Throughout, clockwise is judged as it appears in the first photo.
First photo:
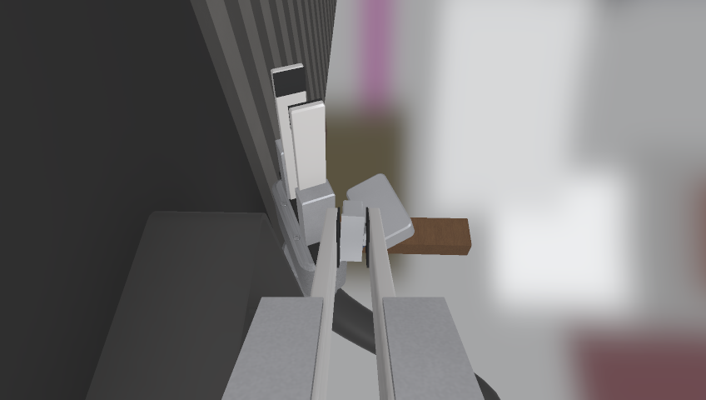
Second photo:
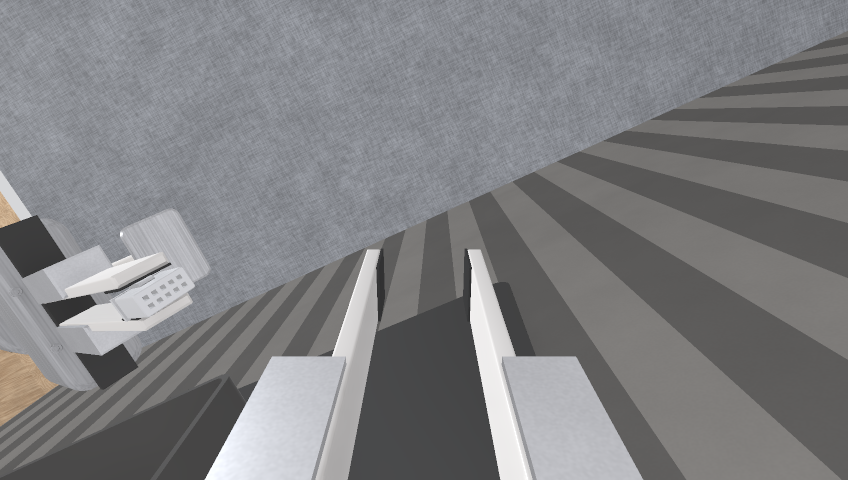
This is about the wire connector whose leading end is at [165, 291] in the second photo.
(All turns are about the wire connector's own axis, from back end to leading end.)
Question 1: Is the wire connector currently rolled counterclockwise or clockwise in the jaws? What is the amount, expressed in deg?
3 degrees clockwise

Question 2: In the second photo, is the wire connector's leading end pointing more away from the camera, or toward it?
Toward
